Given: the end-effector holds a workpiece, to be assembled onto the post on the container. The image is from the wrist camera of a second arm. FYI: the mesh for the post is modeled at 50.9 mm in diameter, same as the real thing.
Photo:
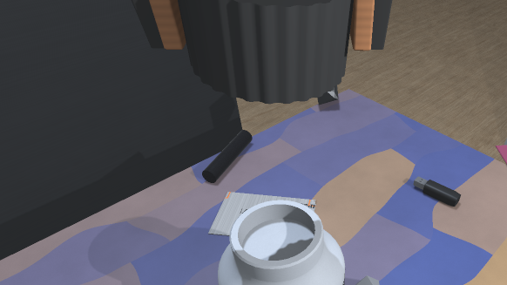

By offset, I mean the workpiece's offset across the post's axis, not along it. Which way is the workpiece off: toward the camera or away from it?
Away from the camera, 4 mm.

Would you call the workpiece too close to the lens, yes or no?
No

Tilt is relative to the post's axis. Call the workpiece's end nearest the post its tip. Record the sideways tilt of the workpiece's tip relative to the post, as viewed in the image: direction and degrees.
Left, 4°

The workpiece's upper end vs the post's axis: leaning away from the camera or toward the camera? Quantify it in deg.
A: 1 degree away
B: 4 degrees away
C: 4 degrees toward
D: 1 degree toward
C

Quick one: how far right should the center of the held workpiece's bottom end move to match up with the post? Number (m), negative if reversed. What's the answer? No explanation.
-0.007

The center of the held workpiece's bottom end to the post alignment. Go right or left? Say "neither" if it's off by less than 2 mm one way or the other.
left

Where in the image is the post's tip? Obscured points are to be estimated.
(276,230)

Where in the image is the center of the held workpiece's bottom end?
(270,61)

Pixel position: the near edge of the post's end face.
(281,265)

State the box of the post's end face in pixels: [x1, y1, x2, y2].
[231, 200, 321, 266]

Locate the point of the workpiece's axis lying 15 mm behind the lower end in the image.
(269,19)

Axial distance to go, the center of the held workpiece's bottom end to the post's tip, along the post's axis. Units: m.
0.089 m

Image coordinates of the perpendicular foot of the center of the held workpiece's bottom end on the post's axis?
(251,66)

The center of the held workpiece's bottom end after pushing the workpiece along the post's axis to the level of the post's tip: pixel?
(289,224)

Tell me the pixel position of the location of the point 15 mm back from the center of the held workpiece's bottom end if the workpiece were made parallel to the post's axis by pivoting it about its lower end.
(265,17)
